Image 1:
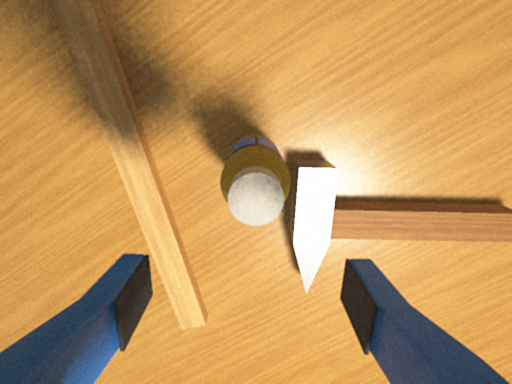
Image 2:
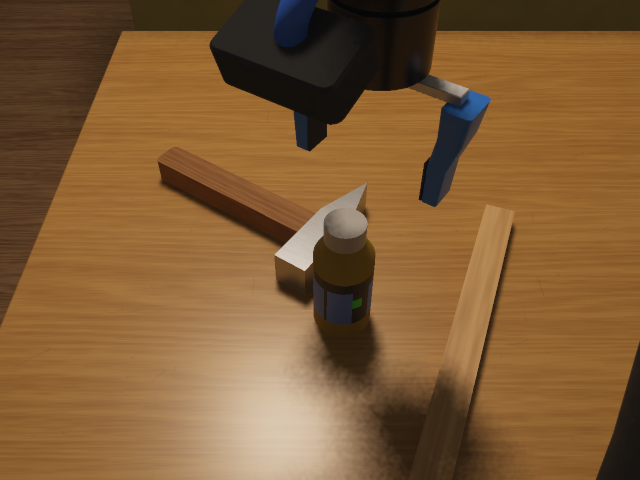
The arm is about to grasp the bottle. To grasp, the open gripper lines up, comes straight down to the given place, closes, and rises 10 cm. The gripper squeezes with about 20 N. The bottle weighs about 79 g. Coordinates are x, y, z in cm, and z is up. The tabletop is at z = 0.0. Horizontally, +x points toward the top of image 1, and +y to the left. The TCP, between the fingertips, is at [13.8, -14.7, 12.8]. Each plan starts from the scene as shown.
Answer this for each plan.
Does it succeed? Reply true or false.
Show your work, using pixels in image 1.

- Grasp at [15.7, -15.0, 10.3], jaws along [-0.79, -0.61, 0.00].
Open fingertips: [199, 147] and [301, 268]
Their height above the table: 10.3 cm
Way in: clear.
Between the pads: nothing. They close 0.8 cm short of it.
Answer: false

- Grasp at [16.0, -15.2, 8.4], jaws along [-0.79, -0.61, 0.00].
Open fingertips: [209, 134] and [299, 243]
Their height above the table: 8.4 cm
Way in: clear.
The fingers overlap it by 1.1 cm from their tips.
Width at the pads: 2.7 cm
Once gripped, the pads press on it head-on.
Weight: about 79 g
Center of mass: [254, 173], 0.1 cm horizontally from the middle of where it's gripped
The pads can hold that.
Answer: true

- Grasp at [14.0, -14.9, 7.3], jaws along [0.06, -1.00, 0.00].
Open fingertips: [186, 222] and [317, 215]
Their height above the table: 7.3 cm
Way in: clear.
The fingers overlap it by 2.2 cm from their tips.
They meet a corner or a slope.
That's too steep for friction to hold.
Answer: false

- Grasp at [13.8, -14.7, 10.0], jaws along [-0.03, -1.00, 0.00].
Open fingertips: [170, 241] and [325, 245]
Their height above the table: 10.0 cm
Way in: clear.
Between the pads: nothing. They close 0.5 cm short of it.
Answer: false

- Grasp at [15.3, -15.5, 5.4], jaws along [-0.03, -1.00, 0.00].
Open fingertips: [201, 187] and [322, 190]
Their height above the table: 5.4 cm
Way in: clear.
The fingers overlap it by 4.0 cm from their tips.
Width at the pads: 4.1 cm
Once gripped, the pads press on it head-on.
Weight: about 79 g
Center of mass: [254, 173], 0.7 cm horizontally from the middle of where it's gripped
The pads can hold that.
Answer: true
